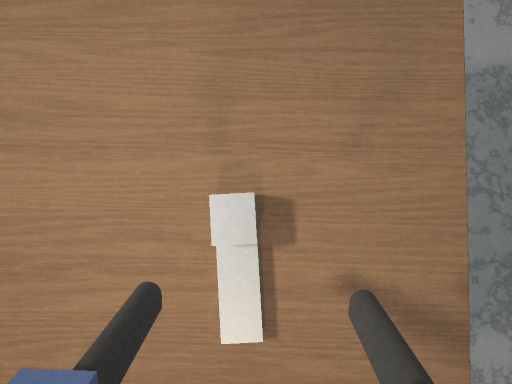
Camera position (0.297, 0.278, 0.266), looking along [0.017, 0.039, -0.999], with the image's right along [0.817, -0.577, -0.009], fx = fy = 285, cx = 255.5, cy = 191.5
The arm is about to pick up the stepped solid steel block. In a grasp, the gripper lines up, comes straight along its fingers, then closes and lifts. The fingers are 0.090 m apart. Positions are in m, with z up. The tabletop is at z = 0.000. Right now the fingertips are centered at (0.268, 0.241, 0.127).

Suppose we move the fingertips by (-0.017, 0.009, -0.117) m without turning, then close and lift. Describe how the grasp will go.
It's held firmly, and lifts cleanly.

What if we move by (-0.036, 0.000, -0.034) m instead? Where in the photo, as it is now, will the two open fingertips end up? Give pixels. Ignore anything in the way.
(131, 315) and (281, 321)

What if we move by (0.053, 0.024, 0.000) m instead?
(223, 195) and (408, 202)
